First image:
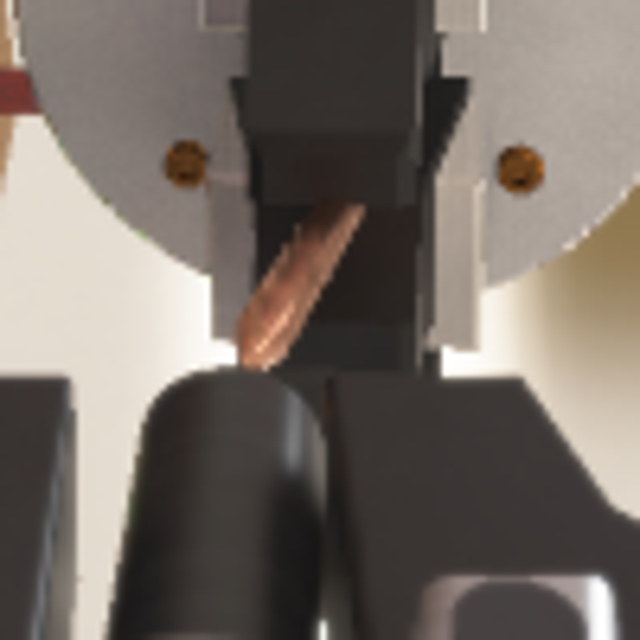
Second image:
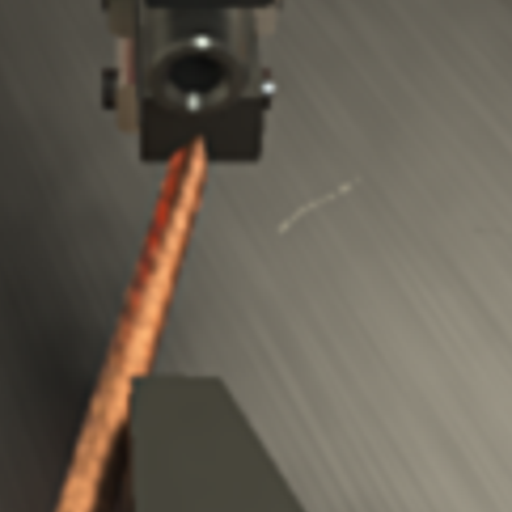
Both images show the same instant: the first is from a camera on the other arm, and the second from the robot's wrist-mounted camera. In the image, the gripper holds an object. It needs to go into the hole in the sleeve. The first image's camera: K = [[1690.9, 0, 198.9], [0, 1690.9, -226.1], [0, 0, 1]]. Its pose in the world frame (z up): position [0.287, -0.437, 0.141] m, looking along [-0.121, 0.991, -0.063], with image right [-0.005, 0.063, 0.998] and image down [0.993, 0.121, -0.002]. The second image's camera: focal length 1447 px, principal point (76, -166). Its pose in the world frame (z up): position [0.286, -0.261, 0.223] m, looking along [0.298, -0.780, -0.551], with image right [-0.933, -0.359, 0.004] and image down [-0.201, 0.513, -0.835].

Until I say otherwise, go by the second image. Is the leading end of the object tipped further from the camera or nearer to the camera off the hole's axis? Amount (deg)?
further, 11 deg

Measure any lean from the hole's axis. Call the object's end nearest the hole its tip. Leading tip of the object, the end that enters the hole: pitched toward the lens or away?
Away

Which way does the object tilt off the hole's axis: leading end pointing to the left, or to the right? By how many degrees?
right, 13 deg

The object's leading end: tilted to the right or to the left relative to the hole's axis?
right
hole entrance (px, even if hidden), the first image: (230, 442)
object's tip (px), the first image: (242, 367)
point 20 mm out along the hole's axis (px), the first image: (248, 237)
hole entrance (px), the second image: (197, 81)
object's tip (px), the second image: (198, 136)
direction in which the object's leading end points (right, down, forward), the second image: [0.25, -0.38, 0.89]
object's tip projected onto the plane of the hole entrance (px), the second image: (193, 79)
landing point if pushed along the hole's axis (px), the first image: (235, 448)

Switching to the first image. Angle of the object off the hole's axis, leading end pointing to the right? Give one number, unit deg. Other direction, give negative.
-10

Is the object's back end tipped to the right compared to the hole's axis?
yes
